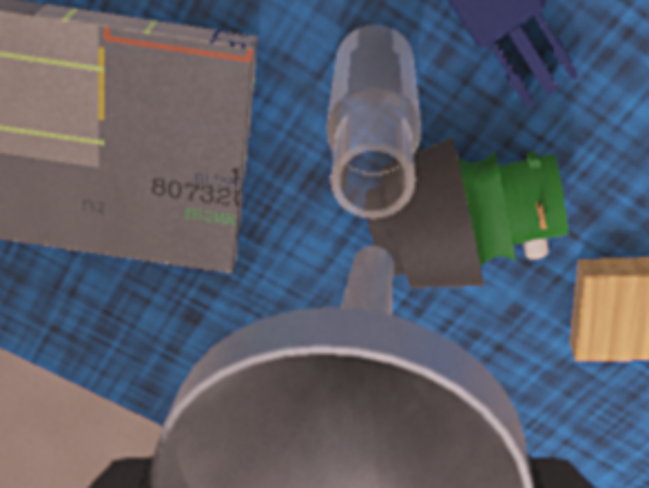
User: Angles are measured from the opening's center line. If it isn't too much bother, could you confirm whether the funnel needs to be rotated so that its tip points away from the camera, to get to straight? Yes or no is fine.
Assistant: No
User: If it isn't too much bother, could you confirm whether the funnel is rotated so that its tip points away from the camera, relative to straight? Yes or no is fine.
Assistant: Yes
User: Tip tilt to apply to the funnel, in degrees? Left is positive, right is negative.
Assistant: +3.6°
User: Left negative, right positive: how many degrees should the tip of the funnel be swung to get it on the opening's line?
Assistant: -3.6°
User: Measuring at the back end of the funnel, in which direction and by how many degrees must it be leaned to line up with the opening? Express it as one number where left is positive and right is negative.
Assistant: -3.6°
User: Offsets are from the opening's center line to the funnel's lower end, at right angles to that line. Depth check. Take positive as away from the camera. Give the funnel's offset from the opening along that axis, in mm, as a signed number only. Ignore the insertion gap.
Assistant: +14.7
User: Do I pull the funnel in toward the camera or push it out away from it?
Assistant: Pull it in toward the camera, 14.7 mm.
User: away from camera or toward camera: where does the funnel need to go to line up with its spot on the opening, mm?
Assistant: toward camera, 14.7 mm
